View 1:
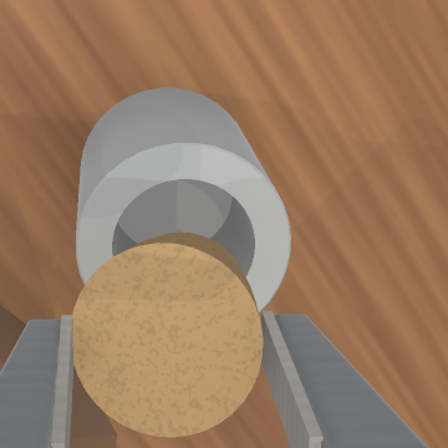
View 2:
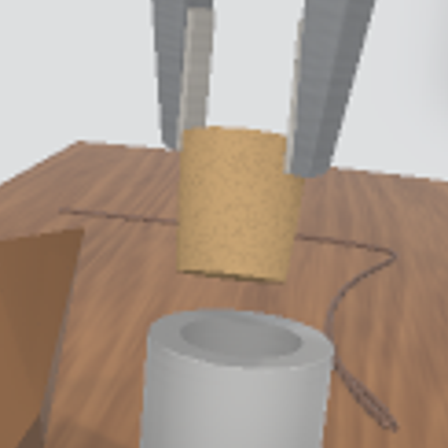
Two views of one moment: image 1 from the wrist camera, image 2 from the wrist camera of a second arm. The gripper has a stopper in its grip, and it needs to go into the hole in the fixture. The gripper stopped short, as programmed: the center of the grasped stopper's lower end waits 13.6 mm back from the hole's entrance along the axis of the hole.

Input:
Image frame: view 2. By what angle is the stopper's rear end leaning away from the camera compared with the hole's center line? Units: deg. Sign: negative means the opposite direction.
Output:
18

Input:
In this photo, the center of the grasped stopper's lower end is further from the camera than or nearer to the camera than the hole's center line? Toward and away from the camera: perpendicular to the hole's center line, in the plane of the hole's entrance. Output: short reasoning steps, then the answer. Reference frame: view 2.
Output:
View 2: leading end at [230, 277], hole at [241, 336]
View 1: leading end at [182, 299], hole at [183, 247]
Let g be the gap along the axis, d the offset away from view 2's camera, and s the offset to the right in view 2
s ≈ -3.5 mm
In view 2 it looks 12.2 mm out along the axis: 0.95 g + 0.3 d = 12.2
In view 1 it looks 8.6 mm out along the axis: 0.4 g - 0.84 d - 0.37 s = 8.6
Solving: g = 13.6 mm, d = -2.2 mm
Answer: Nearer

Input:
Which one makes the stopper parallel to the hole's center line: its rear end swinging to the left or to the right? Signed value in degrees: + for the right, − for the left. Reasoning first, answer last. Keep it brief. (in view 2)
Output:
Leading end at [230, 277]
20 mm back along its center line: [241, 183]
If it were straight, that would be at [239, 183]
The difference has a component of 1.3 px to the right
At about 4.77 px/mm, that's 1.3 / 4.77 = 0.3 mm
Its rear end leans asin(0.3 / 20) = 1° that way, so its leading end points to the left
Answer: -1

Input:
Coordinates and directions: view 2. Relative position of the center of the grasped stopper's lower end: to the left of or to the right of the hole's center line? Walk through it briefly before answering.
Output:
Leading end at [230, 277], hole at [241, 336]
Gap along the axis ≈ 13.6 mm
Pushed straight in, it lands at [224, 338]
Its miss has a component of 16.3 px to the left
Scale that way ≈ 4.63 px/mm
Offset = 16.3 / 4.63 = 3.5 mm
Answer: Left
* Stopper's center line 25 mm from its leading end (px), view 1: [167, 333]
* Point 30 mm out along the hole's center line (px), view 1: [201, 323]
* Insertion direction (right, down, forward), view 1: [-0.02, -0.25, 0.97]
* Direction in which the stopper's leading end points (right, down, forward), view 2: [-0.11, 0.99, 0.01]
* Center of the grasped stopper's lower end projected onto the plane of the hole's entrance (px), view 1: [175, 266]

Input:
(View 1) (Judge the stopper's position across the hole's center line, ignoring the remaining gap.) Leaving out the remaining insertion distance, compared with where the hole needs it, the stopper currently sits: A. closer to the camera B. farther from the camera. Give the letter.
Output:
B
